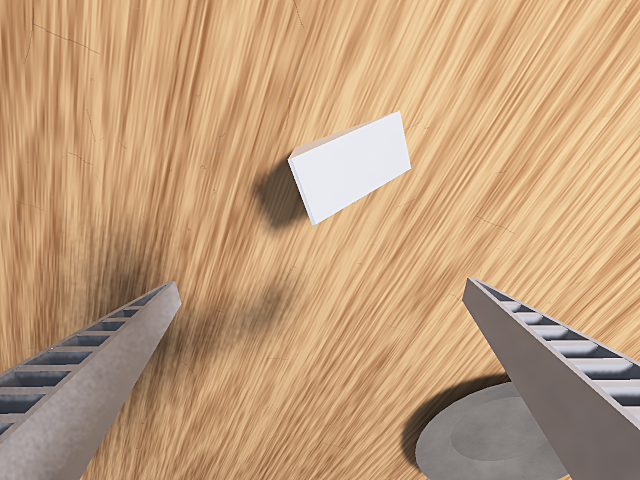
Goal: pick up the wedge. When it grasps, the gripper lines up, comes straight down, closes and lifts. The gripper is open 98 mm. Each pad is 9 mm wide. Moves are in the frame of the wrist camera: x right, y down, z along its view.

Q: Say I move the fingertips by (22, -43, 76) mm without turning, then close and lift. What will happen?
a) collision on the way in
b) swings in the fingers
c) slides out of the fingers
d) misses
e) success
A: c

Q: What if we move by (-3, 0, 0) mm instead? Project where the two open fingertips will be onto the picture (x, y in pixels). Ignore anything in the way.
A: (169, 292) and (455, 289)

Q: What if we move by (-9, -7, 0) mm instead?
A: (151, 271) and (437, 267)

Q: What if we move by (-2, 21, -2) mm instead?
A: (169, 355) and (460, 351)

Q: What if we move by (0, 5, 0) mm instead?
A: (178, 307) and (464, 303)

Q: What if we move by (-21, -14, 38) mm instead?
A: (175, 247) and (379, 245)

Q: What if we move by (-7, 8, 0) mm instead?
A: (157, 314) and (443, 311)
